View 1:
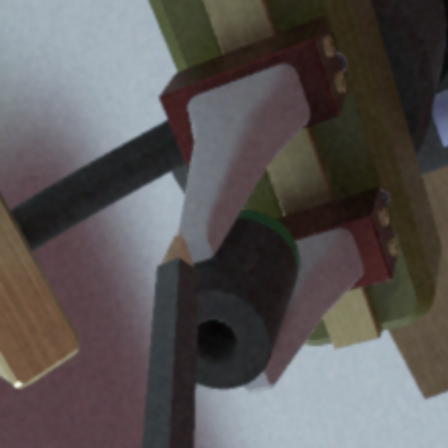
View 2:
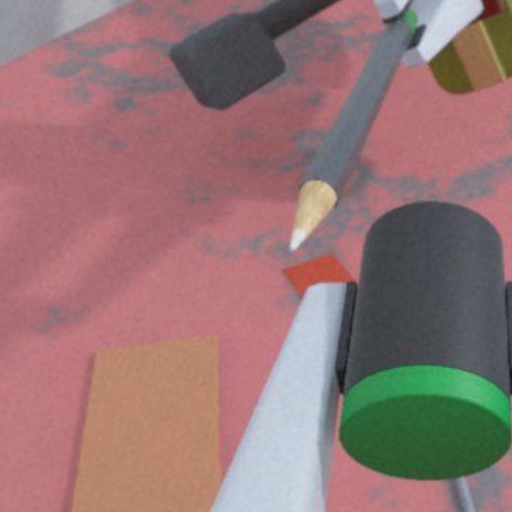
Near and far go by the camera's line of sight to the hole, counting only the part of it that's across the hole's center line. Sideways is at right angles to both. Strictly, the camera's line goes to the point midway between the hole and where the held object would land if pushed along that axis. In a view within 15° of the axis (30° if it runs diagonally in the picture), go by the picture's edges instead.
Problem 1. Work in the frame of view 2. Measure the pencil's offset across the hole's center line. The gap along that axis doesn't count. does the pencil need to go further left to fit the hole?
no

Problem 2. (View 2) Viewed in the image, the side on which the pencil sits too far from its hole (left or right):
Left

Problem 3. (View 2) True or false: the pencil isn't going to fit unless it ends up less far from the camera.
True

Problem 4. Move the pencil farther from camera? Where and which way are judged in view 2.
No

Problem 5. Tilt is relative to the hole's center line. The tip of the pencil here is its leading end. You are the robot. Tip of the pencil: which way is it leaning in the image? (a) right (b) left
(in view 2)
b

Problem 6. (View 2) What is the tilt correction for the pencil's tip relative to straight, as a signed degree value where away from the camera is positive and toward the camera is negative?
+10°

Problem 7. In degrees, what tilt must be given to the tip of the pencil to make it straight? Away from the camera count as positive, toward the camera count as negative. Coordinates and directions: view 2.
+10°

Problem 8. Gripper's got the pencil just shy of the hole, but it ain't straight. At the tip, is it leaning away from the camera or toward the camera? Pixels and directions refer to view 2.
Toward
